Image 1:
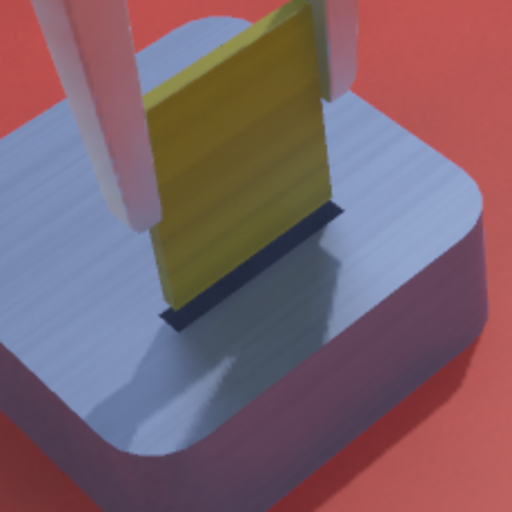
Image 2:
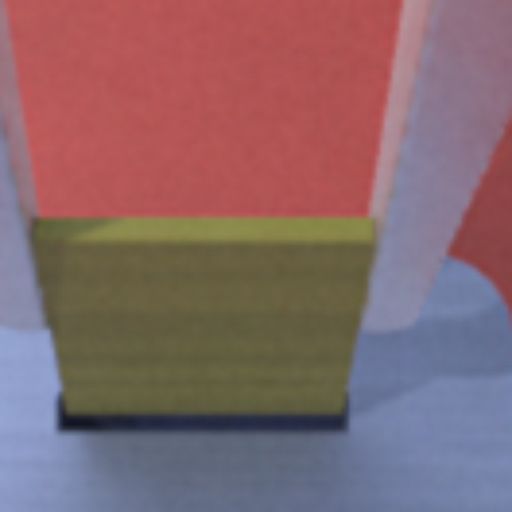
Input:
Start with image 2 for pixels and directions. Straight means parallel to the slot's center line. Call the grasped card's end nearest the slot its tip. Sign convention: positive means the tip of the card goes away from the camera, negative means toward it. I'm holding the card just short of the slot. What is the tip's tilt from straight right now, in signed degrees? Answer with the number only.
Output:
-2
